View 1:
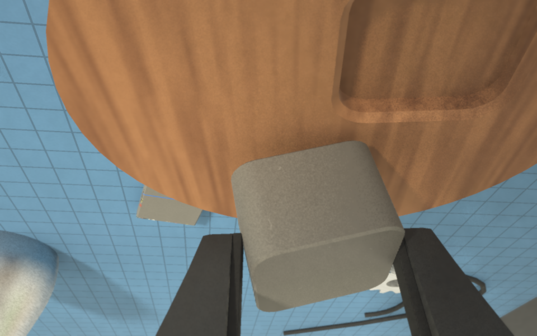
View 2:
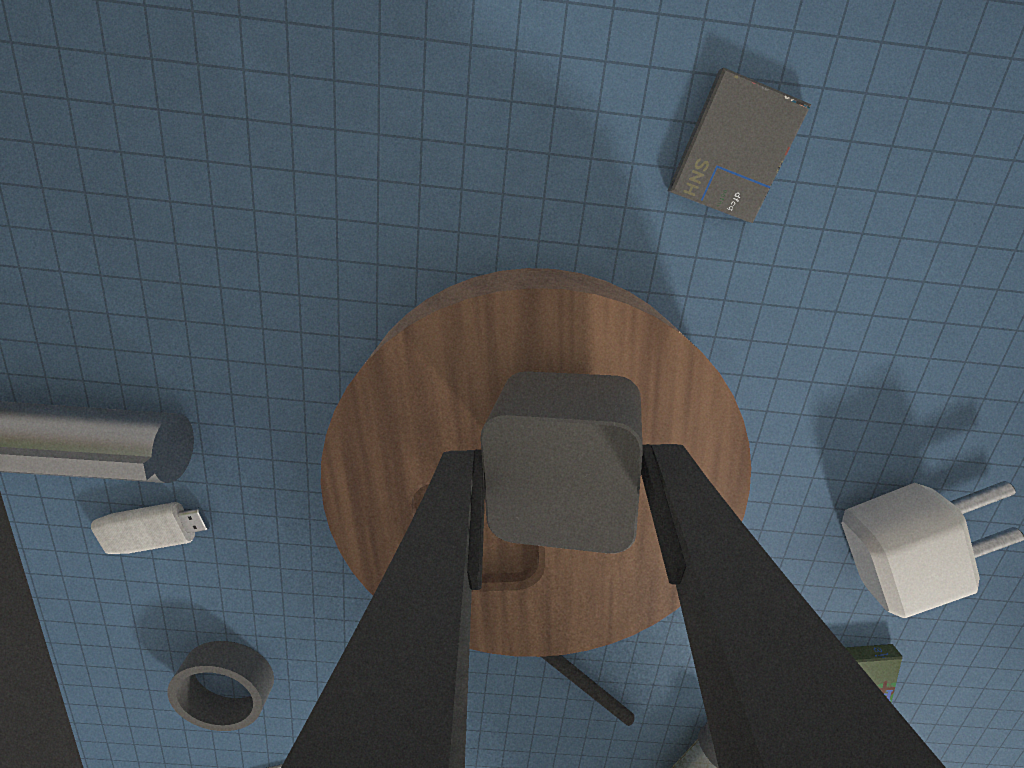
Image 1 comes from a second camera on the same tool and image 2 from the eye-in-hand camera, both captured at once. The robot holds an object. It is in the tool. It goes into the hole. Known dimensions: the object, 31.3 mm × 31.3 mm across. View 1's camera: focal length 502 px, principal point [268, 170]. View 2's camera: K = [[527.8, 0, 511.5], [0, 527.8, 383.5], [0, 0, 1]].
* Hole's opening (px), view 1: [436, 59]
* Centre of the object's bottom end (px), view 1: [299, 188]
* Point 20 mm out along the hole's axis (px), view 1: [460, 148]
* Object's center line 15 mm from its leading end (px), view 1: [317, 244]
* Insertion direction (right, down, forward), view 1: [-0.02, -0.85, 0.53]
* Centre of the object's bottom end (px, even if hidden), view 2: [570, 433]
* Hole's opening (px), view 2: [476, 538]
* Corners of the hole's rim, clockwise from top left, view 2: [407, 487], [537, 483], [539, 585], [420, 589]
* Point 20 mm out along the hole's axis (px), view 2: [471, 592]
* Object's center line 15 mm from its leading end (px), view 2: [563, 468]
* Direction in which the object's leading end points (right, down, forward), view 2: [0.20, -0.41, 0.89]
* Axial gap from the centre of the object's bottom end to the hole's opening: 6.6 mm
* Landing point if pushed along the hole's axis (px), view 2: [567, 420]
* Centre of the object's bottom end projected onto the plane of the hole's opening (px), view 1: [298, 165]

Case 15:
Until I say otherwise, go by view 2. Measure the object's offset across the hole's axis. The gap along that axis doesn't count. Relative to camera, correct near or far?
Far

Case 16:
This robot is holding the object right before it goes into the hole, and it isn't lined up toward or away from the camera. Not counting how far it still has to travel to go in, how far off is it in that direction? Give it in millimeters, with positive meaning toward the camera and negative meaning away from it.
+34.8 mm

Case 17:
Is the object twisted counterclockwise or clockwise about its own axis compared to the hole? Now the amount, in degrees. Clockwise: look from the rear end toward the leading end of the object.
0°

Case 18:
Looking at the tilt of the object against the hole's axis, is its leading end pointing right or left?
Right

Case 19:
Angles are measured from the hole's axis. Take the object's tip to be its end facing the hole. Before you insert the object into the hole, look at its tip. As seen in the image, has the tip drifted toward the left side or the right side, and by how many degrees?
The right side, 12 degrees

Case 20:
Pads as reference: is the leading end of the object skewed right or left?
Right

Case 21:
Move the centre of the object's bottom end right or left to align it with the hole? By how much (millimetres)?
24.8 mm left

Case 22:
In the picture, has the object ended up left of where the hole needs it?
No

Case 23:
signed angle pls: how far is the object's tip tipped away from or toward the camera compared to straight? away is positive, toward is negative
-3°
